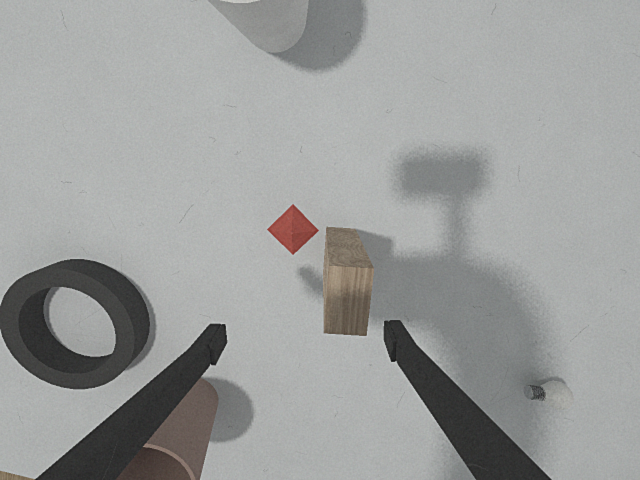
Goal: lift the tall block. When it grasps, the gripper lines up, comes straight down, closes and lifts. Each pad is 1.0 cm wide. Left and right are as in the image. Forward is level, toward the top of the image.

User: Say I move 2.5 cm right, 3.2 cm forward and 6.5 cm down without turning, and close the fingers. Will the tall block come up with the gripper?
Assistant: No
